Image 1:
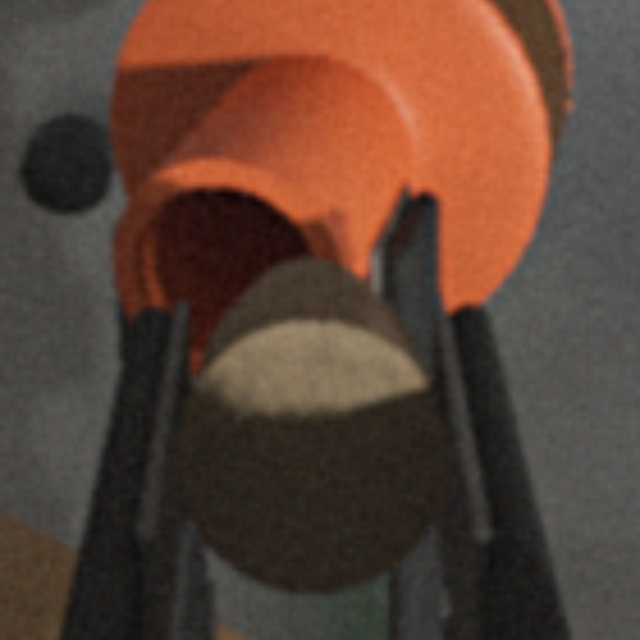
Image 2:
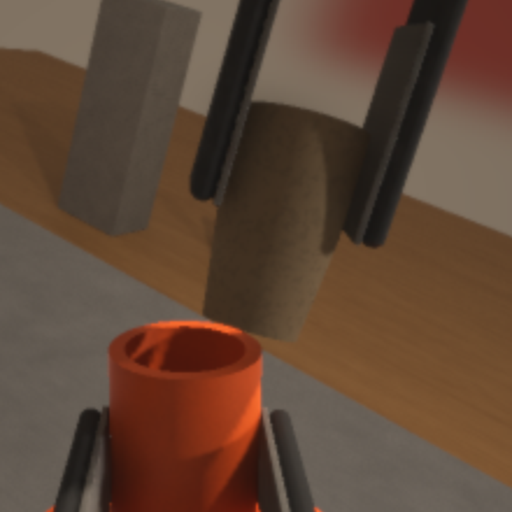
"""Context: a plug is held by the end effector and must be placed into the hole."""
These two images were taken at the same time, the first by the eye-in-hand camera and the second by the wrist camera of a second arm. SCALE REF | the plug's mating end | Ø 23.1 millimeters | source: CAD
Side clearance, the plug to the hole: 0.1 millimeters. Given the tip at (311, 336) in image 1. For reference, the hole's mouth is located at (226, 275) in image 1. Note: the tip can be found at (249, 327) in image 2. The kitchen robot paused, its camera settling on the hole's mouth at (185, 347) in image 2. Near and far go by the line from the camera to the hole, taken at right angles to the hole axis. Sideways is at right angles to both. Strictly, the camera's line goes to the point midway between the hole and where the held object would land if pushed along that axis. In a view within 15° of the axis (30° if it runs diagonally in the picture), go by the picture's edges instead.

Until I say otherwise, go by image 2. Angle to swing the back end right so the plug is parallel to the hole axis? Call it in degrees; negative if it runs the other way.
-15
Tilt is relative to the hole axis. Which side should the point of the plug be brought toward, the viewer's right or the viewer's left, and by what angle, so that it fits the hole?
The viewer's right, 15°
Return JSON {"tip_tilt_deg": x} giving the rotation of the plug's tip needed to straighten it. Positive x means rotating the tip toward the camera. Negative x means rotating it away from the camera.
{"tip_tilt_deg": -14}
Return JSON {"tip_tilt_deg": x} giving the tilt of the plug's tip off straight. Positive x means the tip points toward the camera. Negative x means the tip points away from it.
{"tip_tilt_deg": 14}
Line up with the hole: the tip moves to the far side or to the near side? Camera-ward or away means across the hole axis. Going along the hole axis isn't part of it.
Far side
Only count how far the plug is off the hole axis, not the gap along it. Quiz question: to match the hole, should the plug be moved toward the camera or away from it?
Away from it
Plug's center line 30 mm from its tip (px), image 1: (312, 422)
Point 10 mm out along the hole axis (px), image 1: (199, 314)
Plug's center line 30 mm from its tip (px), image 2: (291, 171)
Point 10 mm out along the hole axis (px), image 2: (185, 297)
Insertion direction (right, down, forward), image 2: [0.00, 0.97, 0.23]
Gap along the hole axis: 5.5 mm
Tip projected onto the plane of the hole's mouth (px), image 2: (248, 355)
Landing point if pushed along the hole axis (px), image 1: (323, 314)
